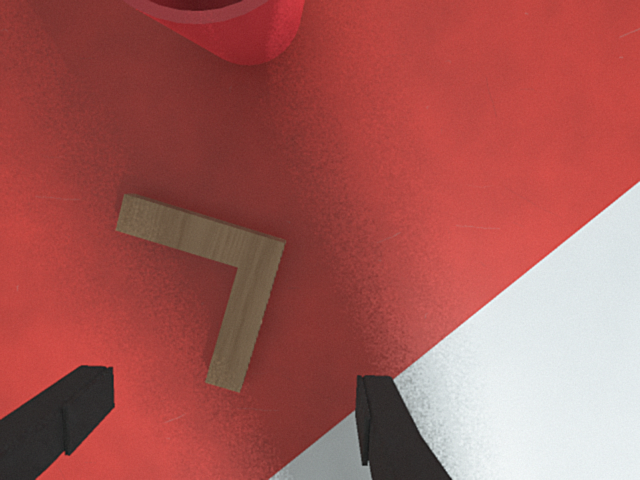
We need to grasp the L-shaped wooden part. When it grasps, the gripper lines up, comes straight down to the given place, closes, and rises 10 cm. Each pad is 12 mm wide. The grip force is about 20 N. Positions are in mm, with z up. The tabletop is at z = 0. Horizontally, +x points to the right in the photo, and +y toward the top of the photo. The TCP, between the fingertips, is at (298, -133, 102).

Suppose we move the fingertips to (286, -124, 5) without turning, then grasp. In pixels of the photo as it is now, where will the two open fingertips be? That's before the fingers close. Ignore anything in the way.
(183, 277) and (317, 282)

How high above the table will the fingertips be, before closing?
5 mm

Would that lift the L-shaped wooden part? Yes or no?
Yes

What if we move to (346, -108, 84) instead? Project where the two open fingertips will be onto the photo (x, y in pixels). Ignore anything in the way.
(290, 286) and (505, 294)

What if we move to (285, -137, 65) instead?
(129, 348) and (313, 355)

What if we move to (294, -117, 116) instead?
(69, 351) and (346, 361)

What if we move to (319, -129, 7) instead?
(248, 288) and (383, 293)

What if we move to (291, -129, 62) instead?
(148, 324) and (328, 330)

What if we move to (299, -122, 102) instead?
(115, 350) and (359, 358)
